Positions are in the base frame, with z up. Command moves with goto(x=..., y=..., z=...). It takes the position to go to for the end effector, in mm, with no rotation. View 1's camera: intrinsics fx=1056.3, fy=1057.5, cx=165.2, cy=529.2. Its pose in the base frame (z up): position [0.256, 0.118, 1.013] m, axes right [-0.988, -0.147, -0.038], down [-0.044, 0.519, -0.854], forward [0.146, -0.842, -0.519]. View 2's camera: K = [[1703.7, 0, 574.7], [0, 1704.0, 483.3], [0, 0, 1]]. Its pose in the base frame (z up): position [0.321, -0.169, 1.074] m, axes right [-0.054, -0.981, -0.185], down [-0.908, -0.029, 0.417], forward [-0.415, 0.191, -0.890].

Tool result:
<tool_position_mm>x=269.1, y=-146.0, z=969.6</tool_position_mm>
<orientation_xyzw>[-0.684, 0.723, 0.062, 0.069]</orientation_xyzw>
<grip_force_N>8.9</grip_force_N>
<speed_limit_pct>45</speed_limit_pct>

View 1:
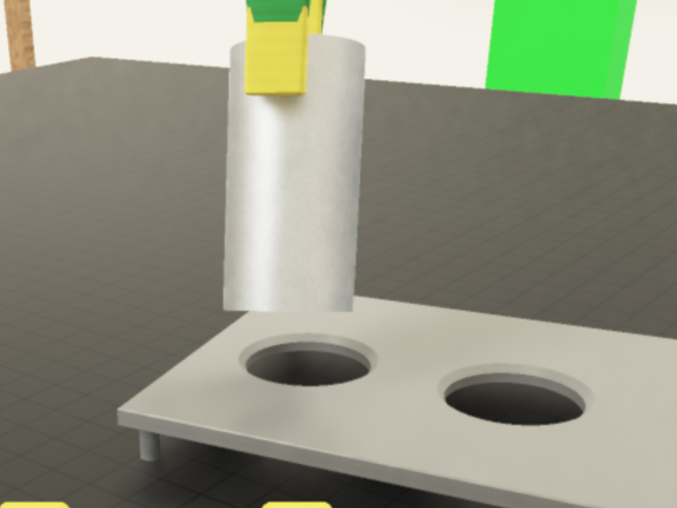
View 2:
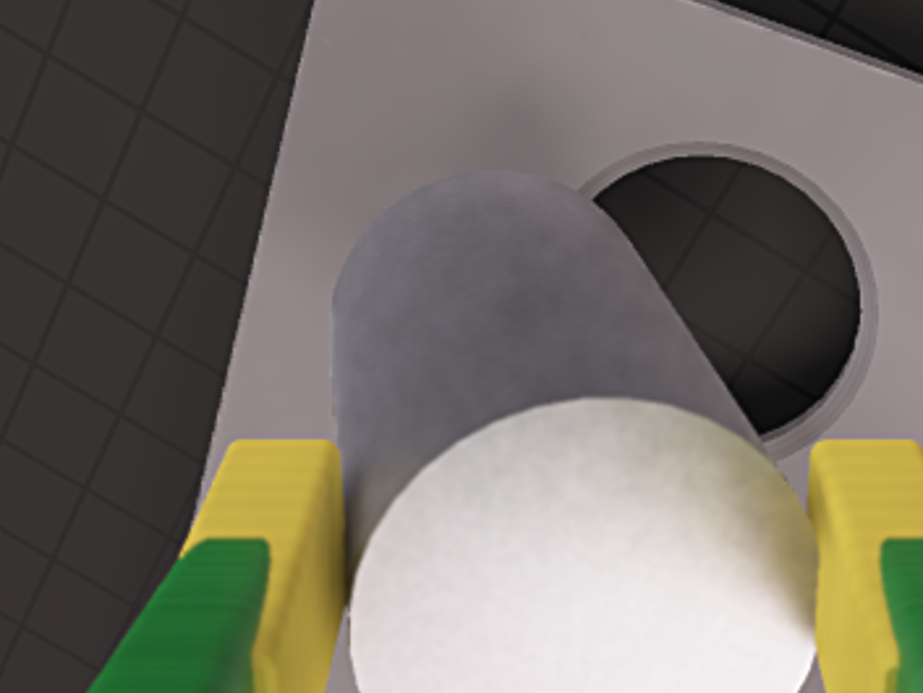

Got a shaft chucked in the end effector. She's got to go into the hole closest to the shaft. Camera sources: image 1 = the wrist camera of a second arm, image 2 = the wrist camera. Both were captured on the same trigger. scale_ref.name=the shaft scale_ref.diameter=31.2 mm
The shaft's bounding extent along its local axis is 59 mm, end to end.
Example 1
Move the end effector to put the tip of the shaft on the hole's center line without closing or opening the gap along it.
goto(x=264.2, y=-163.6, z=969.6)
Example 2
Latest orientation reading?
[-0.684, 0.723, 0.062, 0.069]
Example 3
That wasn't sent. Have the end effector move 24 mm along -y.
goto(x=269.1, y=-170.0, z=969.6)
